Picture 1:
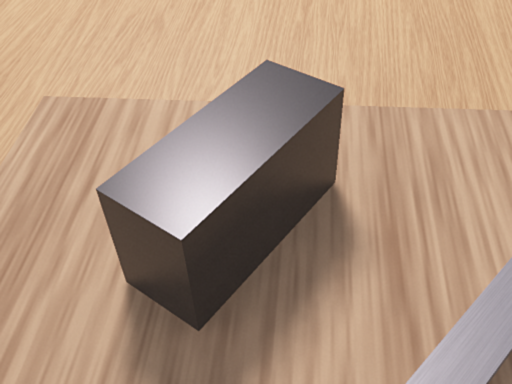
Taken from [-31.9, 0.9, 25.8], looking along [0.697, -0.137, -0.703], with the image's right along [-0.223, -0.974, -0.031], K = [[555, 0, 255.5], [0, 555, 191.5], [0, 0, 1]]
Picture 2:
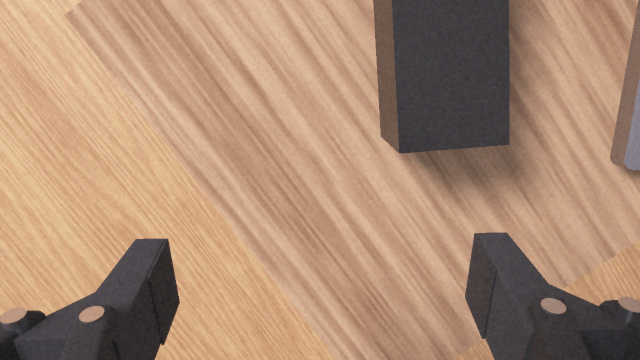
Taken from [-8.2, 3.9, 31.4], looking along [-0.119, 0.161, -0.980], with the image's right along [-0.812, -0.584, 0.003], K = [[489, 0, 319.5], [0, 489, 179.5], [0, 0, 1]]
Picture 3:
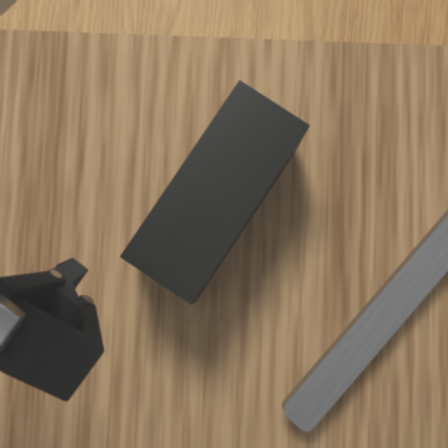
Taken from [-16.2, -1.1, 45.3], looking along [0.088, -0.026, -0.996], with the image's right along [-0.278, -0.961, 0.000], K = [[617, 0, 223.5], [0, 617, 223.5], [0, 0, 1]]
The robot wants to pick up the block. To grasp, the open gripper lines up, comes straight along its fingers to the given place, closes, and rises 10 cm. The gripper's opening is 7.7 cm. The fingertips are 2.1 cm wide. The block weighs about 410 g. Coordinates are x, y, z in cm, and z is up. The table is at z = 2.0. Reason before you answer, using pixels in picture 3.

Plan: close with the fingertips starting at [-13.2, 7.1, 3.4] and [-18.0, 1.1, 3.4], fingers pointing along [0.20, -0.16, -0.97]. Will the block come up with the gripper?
Open fingertips: [94, 271] and [199, 315]
Their height above the table: 1.4 cm
Way in: clear.
The fingers overlap it by 0.9 cm from their tips.
They only catch its edge, so the first finger pushes it aside.
Answer: No.
